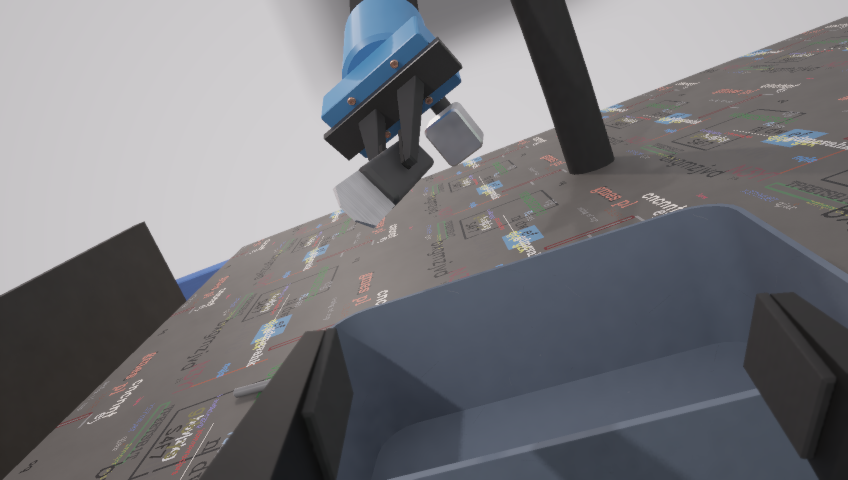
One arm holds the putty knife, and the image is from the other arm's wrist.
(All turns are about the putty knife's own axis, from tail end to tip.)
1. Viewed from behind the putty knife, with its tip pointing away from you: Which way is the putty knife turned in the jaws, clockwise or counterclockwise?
clockwise

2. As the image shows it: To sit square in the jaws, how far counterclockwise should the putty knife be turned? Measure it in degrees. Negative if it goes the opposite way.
-8
